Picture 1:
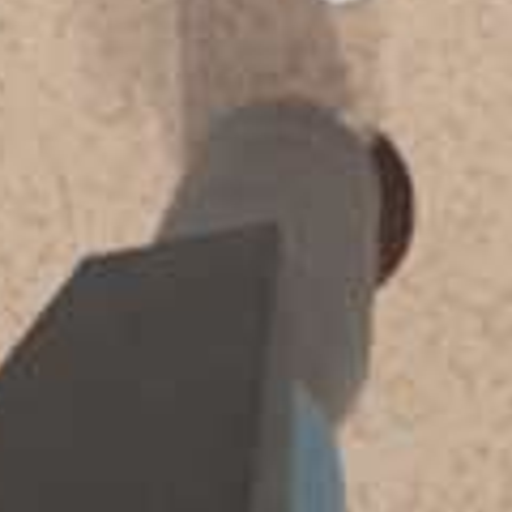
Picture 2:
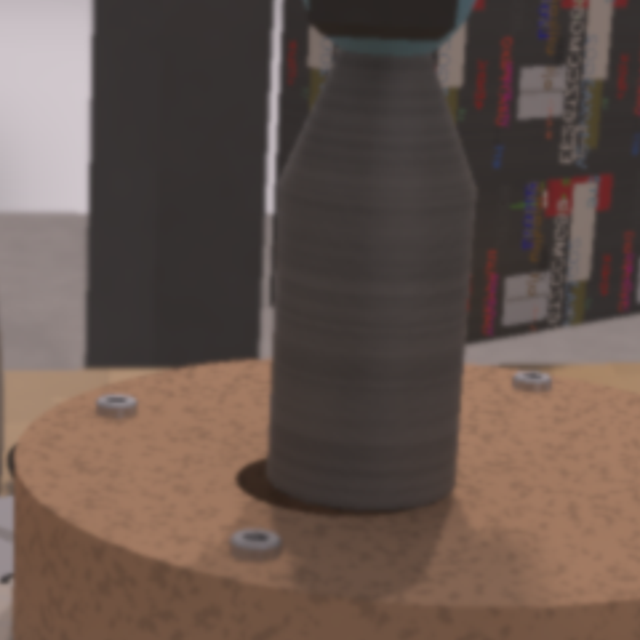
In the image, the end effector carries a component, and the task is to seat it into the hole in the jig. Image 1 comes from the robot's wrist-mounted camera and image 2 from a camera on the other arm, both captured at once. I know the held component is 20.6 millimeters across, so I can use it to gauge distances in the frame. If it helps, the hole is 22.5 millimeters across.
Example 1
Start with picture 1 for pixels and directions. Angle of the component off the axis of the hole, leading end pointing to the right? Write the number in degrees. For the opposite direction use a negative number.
0

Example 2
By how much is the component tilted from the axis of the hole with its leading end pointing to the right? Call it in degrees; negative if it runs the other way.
0
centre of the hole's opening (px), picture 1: (310,208)
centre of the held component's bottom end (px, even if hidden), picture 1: (281,195)
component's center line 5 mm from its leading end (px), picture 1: (276,213)
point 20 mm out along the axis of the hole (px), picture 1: (295,293)
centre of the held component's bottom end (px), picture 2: (360,481)
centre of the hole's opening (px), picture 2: (337,482)
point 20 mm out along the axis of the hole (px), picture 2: (346,305)
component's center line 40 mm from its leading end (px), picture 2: (381,115)
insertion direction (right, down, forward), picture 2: [-0.05, 0.97, 0.24]
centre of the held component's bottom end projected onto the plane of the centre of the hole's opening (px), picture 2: (360,490)
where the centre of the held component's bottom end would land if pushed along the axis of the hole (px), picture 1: (282,191)
